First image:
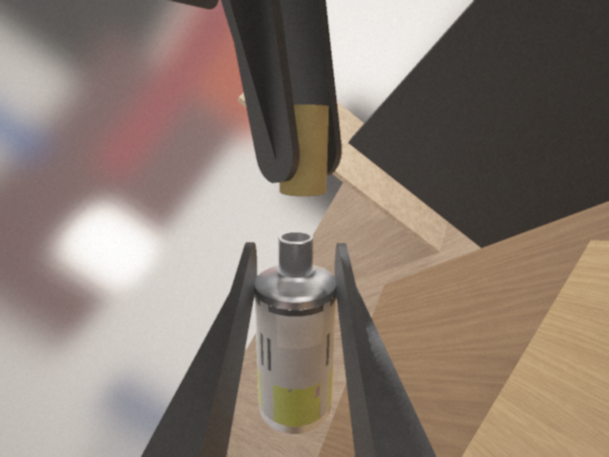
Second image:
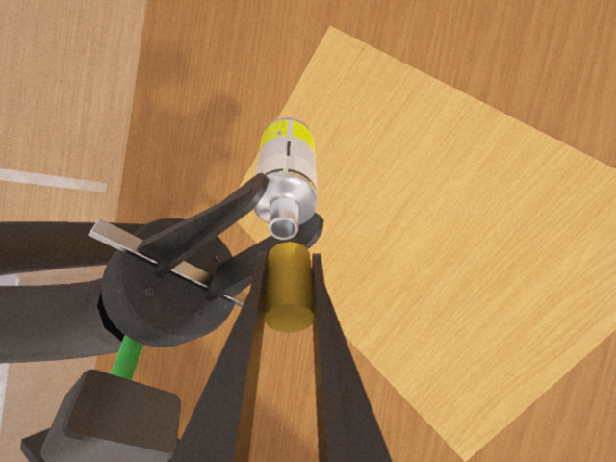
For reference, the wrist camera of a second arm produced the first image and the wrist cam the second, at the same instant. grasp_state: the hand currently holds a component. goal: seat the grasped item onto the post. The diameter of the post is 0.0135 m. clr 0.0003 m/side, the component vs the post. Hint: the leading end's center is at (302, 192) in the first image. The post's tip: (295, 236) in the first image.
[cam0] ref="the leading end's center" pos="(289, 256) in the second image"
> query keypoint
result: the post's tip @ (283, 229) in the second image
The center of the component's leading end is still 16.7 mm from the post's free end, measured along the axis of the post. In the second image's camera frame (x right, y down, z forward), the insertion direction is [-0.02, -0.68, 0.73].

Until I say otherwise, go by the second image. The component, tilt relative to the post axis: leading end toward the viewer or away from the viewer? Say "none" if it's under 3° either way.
none
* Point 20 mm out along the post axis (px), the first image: (296, 184)
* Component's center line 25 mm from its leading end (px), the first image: (303, 121)
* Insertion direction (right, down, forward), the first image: [-0.01, 0.95, 0.30]
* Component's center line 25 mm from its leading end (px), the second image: (289, 307)
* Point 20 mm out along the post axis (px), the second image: (281, 262)
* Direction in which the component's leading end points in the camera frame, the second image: [-0.04, -0.66, 0.75]
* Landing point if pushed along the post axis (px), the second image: (290, 229)
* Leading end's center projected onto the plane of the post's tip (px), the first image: (302, 235)
